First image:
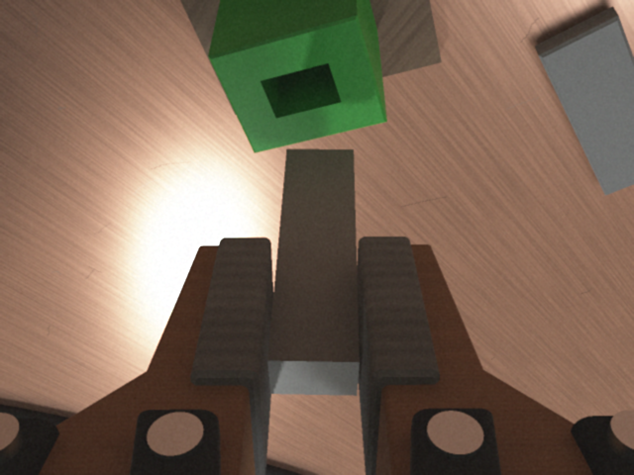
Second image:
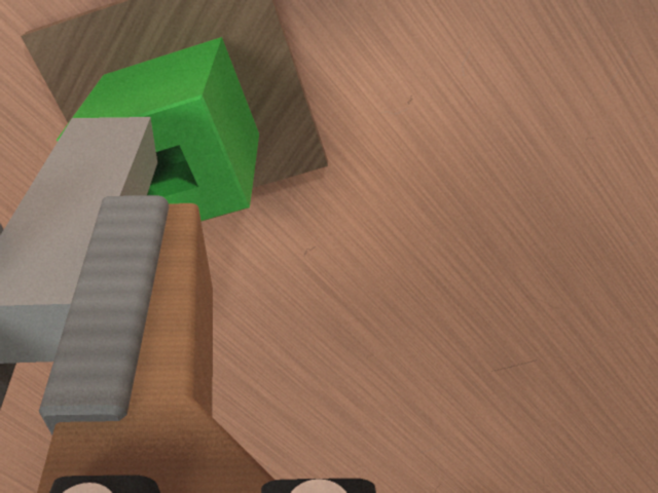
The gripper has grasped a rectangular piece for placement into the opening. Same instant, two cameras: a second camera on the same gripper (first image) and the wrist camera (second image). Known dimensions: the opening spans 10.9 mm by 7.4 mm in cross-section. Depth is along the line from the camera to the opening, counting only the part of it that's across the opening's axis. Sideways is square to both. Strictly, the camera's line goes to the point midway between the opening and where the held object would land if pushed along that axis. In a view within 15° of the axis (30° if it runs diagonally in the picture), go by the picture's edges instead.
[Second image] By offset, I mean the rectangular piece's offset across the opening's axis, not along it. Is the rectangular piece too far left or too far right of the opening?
left
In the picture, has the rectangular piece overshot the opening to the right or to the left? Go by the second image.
It has overshot to the left.
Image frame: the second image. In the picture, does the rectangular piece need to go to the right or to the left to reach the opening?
It needs to go to the right.
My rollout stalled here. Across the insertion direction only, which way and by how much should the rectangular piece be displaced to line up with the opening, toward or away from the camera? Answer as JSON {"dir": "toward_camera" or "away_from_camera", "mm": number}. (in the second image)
{"dir": "away_from_camera", "mm": 6}
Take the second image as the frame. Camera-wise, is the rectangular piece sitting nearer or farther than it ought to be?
nearer
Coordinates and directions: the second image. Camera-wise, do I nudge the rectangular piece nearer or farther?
farther
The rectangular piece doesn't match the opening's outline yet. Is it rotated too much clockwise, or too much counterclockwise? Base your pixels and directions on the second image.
It's rotated too much clockwise.
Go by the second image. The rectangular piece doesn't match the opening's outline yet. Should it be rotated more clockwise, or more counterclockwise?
It should be rotated more counterclockwise.
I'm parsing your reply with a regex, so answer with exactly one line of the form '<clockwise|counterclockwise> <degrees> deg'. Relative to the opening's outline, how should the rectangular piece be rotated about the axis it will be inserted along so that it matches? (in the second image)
counterclockwise 17 deg
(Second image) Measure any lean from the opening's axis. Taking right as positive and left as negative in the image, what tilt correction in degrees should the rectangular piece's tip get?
2°
